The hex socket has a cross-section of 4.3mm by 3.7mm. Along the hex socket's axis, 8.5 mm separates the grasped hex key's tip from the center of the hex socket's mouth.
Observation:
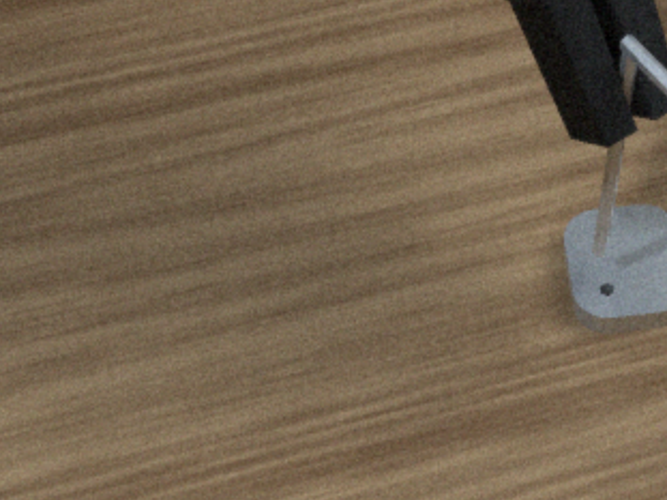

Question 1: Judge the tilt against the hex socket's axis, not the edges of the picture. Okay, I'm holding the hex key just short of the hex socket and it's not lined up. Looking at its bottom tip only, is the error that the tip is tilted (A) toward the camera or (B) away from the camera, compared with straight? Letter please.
A

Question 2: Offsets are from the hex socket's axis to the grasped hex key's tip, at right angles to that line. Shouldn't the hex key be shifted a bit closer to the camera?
Yes

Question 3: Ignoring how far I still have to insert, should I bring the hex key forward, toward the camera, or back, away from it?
I should bring it forward.

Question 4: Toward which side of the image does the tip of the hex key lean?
Left

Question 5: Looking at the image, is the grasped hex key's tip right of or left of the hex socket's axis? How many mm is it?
2 mm left

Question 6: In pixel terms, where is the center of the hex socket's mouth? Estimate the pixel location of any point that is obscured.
(607, 289)

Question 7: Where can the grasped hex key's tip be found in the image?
(599, 253)

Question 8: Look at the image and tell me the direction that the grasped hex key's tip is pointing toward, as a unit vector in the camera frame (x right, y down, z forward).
[-0.09, 0.53, 0.85]

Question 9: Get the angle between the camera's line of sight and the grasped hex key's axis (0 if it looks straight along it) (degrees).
40

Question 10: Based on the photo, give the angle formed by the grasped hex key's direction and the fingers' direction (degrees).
37

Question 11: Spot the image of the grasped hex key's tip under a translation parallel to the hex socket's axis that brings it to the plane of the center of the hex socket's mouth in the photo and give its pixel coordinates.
(599, 273)

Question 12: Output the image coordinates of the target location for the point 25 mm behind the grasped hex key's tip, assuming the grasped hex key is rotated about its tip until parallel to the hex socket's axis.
(600, 189)
